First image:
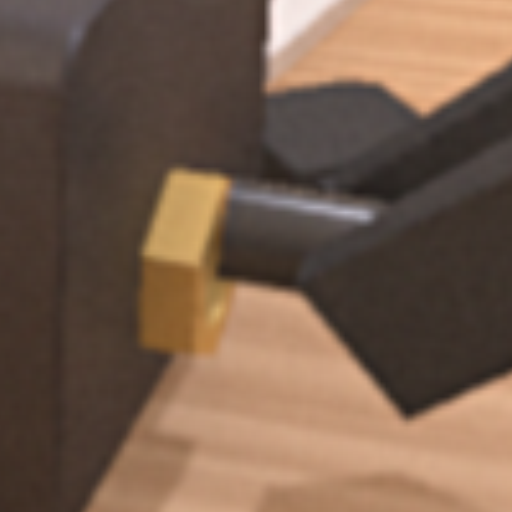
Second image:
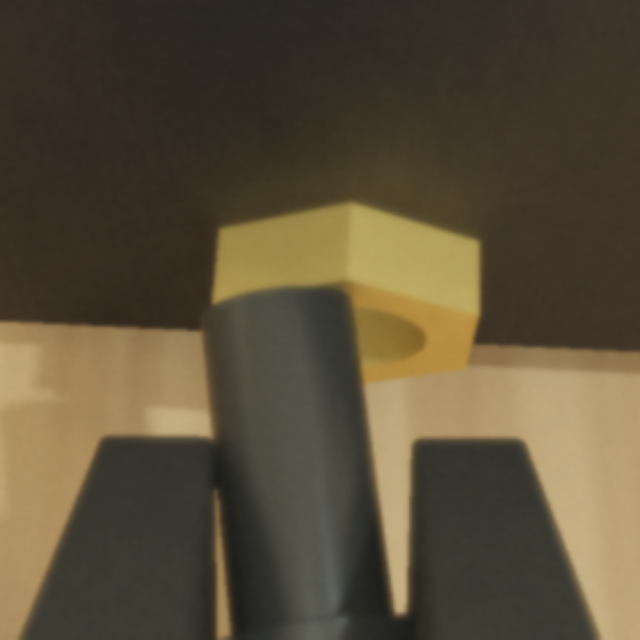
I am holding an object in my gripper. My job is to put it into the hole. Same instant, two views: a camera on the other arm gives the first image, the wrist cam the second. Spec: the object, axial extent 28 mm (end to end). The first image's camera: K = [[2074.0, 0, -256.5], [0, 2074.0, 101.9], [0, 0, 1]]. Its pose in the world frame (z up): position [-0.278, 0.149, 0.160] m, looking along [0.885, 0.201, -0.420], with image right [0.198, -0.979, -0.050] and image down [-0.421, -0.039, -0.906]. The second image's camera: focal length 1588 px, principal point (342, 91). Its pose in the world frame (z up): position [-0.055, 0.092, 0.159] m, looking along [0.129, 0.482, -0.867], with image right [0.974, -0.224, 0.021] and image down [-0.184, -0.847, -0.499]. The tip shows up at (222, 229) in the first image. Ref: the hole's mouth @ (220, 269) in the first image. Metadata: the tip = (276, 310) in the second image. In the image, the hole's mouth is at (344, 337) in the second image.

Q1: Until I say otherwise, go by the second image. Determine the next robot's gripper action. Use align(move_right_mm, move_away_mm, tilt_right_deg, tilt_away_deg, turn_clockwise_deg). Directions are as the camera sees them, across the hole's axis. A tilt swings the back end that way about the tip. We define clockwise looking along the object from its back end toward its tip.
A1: align(5.9, 8.9, -10, -5, 0)
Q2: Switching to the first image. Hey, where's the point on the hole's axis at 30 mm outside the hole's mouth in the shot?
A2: (464, 314)
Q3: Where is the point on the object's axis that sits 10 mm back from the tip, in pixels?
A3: (305, 243)
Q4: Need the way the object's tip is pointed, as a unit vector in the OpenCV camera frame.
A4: [-0.96, -0.16, 0.25]
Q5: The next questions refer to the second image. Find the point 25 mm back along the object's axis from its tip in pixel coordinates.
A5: (313, 623)
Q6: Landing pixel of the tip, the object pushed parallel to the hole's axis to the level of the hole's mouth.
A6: (278, 295)
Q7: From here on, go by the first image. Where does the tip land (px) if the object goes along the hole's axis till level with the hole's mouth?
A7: (211, 227)
